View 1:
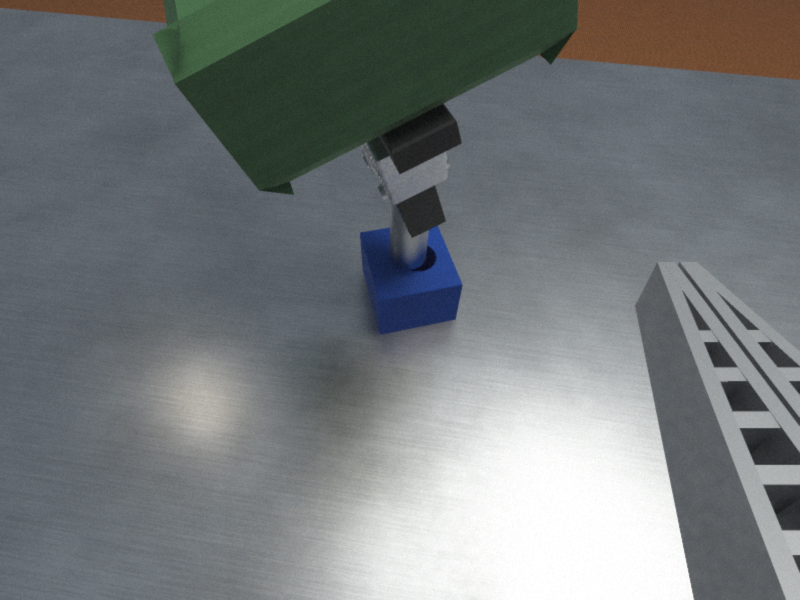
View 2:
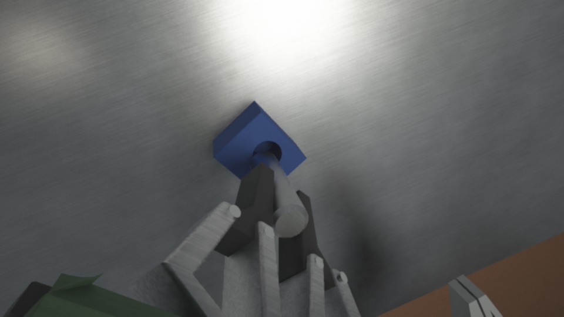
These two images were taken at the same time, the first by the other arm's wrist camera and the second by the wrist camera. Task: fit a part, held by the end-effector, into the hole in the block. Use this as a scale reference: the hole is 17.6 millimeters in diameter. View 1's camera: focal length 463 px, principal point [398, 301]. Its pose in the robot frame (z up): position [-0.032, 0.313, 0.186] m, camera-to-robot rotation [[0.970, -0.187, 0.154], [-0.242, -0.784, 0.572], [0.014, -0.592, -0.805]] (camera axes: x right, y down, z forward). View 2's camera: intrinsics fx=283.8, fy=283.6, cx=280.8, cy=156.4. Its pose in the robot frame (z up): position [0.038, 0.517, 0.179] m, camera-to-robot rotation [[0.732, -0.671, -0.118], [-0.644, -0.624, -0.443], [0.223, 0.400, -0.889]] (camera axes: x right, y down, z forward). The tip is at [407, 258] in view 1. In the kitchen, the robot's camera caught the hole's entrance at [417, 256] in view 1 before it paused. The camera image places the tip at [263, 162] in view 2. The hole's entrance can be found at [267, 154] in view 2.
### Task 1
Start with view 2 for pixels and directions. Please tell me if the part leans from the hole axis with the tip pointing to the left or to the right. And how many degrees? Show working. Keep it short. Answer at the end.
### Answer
Tip at [263, 162]
50 mm back along its center line: [283, 209]
If it were straight, that would be at [282, 211]
The difference has a component of 2.0 px to the right
At about 2.31 px/mm, that's 2.0 / 2.31 = 0.9 mm
Its tail end leans asin(0.9 / 50) = 1° that way, so its tip points to the left
Final answer: left, 1°

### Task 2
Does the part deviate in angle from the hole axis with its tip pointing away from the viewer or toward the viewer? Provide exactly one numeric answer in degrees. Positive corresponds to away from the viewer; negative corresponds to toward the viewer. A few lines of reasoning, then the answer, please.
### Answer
If it were straight, the part would be seen about 27° from end-on
It's seen about 26° from end-on
Its tail end leans 27 - 26 = 1° toward the viewer, so its tip points away from the viewer
Final answer: +1

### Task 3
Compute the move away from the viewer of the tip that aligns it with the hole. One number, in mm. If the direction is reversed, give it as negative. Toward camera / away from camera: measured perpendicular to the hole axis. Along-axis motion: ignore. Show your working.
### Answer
View 2: tip at [263, 162], hole at [267, 154]
View 1: tip at [407, 258], hole at [417, 256]
Let g be the gap along the axis, d the offset away from view 2's camera, and s the offset to the right in view 2
s ≈ -4.2 mm
In view 2 it looks 3.3 mm out along the axis: 0.43 g + 0.9 d + 0.03 s = 3.3
In view 1 it looks -1.1 mm out along the axis: 0.67 g - 0.74 d - 0.04 s = -1.1
Solving: g = 1.5 mm, d = 3.1 mm
Final answer: -3.1
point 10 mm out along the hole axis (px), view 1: [418, 241]
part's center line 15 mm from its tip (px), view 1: [409, 234]
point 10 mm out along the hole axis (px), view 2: [270, 161]
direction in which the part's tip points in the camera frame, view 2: [-0.24, -0.38, 0.89]
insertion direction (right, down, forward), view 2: [-0.22, -0.40, 0.89]
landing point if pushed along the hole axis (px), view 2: [262, 161]
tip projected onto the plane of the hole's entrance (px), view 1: [407, 260]
